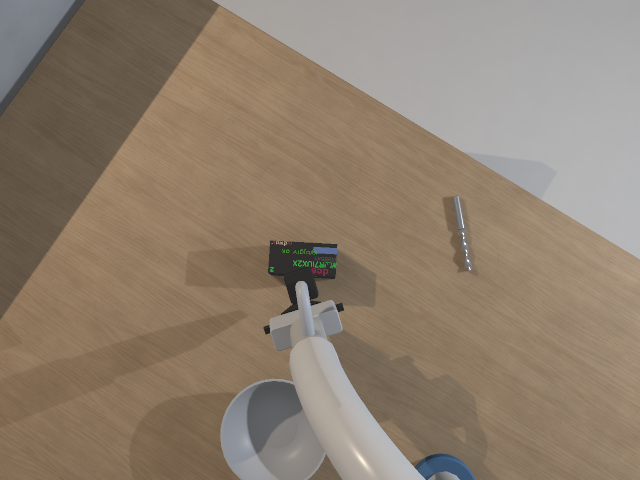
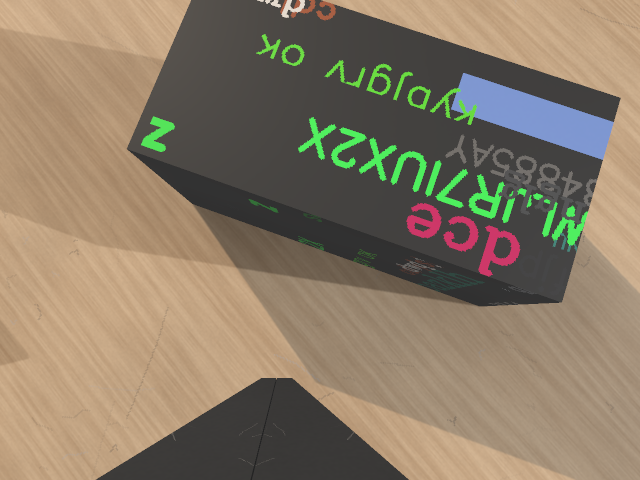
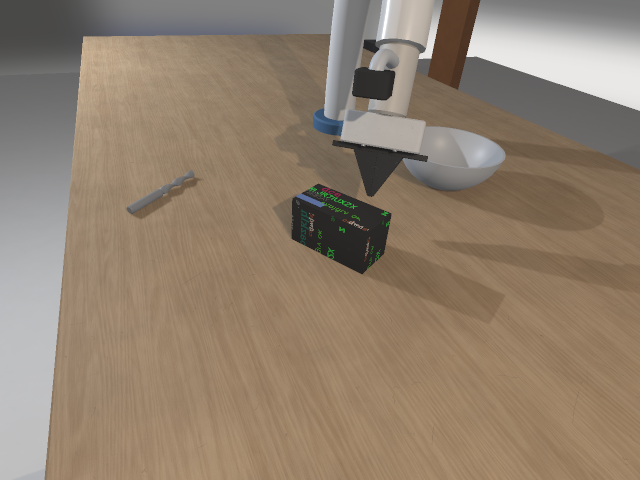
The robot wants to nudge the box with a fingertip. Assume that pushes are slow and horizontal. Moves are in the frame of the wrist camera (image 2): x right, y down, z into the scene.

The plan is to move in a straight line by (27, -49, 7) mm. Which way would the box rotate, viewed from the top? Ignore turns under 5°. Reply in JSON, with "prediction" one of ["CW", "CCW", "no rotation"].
{"prediction": "CCW"}

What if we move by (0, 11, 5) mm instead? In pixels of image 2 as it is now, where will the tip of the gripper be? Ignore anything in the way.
(279, 441)
